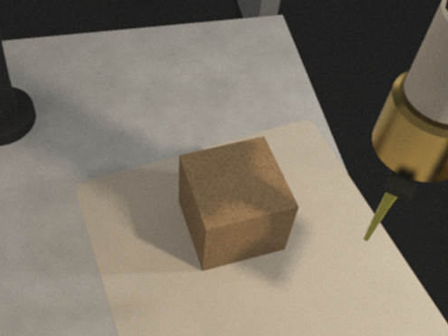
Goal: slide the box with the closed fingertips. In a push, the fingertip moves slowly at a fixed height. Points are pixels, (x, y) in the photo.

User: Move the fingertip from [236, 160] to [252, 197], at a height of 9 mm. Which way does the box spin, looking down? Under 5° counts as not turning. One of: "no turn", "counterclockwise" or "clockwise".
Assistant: clockwise
